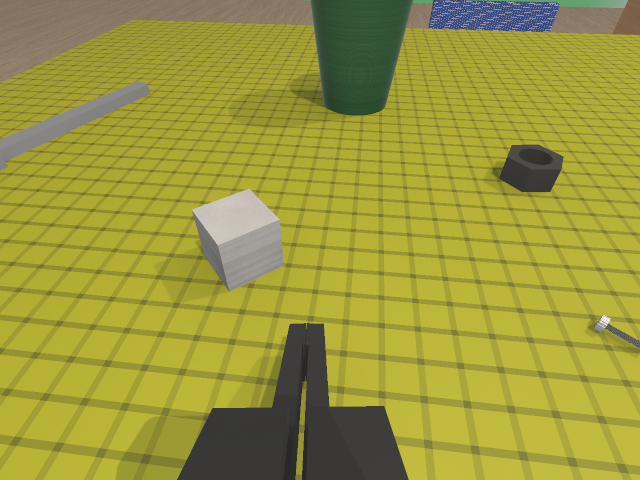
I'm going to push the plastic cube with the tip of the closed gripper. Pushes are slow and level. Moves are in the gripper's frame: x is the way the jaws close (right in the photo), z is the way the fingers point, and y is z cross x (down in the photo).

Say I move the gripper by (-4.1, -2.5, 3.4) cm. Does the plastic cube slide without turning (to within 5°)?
No.

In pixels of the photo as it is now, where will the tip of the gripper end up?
(221, 263)

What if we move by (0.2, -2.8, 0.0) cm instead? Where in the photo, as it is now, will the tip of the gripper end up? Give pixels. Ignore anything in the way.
(310, 268)

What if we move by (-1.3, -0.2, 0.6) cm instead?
(275, 330)
